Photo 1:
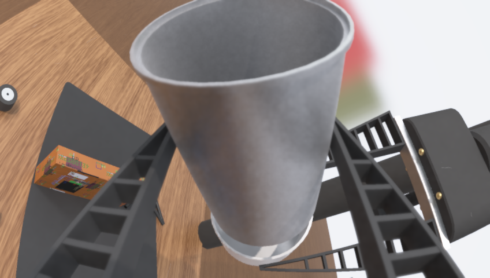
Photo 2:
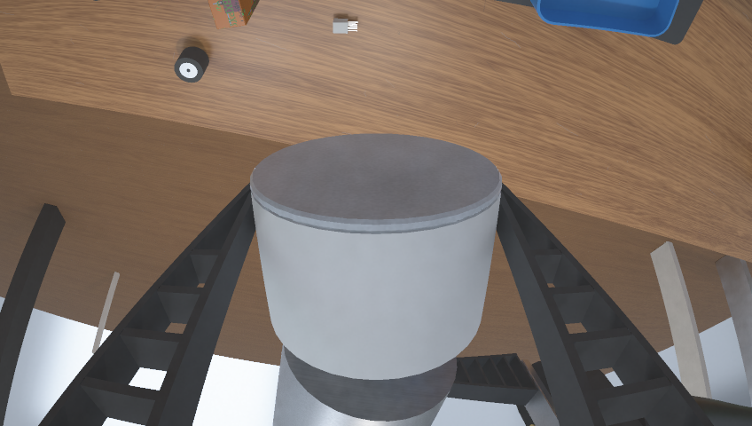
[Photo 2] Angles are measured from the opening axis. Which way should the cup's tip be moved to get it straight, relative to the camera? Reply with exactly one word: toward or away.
away
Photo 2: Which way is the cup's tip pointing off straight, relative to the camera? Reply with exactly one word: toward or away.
toward
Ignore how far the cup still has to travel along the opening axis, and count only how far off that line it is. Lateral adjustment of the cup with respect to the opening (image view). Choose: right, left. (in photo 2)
Right
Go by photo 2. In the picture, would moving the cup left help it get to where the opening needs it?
No
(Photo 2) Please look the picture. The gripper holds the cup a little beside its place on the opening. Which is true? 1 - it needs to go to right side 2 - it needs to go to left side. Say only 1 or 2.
1
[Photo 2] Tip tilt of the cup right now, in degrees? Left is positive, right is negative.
-12°
